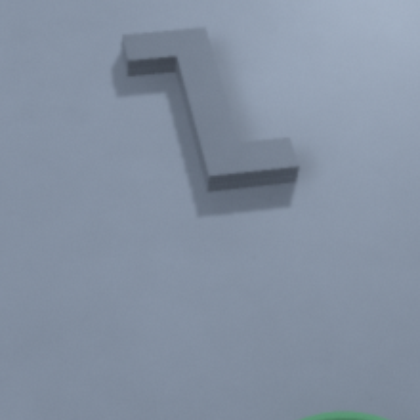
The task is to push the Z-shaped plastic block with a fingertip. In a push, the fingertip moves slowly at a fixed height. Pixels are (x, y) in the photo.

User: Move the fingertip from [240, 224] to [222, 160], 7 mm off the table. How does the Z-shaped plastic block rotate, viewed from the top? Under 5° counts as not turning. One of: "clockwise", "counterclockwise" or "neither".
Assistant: neither
